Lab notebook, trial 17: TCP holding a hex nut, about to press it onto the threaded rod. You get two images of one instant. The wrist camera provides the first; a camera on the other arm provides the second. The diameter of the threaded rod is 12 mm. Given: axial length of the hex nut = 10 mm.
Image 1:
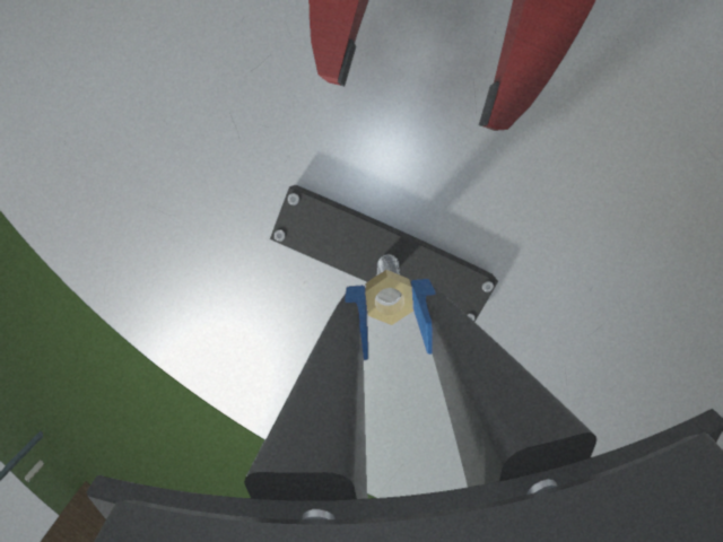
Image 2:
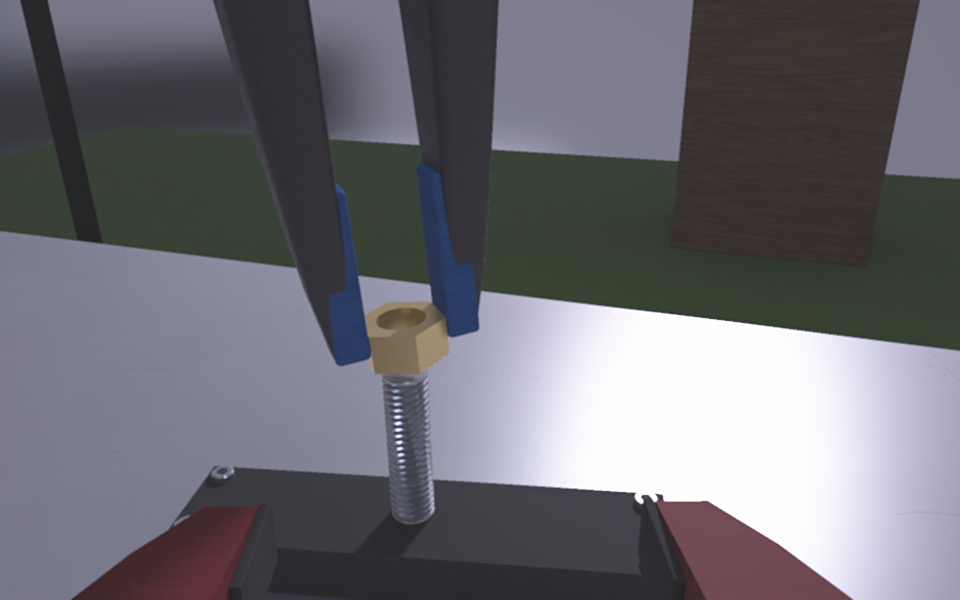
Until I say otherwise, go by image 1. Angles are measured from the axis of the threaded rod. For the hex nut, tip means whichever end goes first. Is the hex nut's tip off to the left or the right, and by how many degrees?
The left, 4°

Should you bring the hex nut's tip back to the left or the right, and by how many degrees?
The right, 4°

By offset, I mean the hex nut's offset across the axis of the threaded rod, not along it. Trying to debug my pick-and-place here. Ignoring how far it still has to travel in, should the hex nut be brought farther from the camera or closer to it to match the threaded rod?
Farther

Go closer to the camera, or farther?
Farther.

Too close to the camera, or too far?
Too close.
